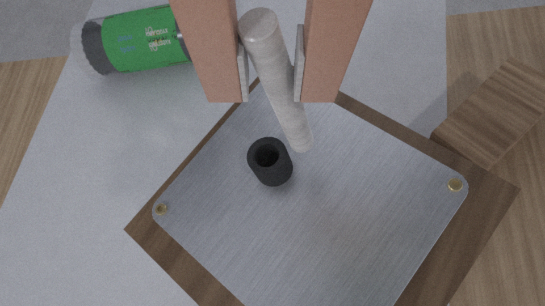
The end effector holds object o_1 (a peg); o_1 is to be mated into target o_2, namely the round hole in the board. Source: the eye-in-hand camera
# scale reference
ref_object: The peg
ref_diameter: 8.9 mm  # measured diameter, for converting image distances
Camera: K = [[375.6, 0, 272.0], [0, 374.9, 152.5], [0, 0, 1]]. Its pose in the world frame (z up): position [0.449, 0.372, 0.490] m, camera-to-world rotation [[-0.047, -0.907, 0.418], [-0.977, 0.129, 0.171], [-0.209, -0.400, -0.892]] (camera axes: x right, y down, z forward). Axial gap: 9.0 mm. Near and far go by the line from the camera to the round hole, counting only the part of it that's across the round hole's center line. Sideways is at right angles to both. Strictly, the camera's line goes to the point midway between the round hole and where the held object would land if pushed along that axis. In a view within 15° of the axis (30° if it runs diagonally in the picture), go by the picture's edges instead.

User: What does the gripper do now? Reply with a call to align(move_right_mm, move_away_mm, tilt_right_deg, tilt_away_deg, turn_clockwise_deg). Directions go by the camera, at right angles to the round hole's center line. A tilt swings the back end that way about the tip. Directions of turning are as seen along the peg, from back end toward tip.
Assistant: align(-14.3, 5.6, 1, 2, 0)

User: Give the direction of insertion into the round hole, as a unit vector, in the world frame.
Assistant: [0.00, 0.00, -1.00]

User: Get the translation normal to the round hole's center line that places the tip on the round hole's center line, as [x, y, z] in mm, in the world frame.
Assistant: [0.8, 15.4, 0.0]

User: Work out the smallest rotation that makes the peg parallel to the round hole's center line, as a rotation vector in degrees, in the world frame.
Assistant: [1, 3, 0]

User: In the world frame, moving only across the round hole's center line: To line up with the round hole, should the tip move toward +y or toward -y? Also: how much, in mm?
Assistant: +y, 15 mm

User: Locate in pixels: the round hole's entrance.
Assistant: (266, 154)

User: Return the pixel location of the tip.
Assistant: (301, 141)

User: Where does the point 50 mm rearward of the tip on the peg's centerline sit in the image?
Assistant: (272, 63)

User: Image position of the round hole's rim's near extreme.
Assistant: (270, 165)

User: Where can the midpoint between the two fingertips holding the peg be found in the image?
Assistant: (271, 87)

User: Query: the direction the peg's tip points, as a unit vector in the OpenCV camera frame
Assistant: [0.22, 0.36, 0.91]

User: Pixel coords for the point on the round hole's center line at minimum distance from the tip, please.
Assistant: (261, 145)

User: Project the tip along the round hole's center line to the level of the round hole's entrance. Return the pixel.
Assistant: (305, 151)
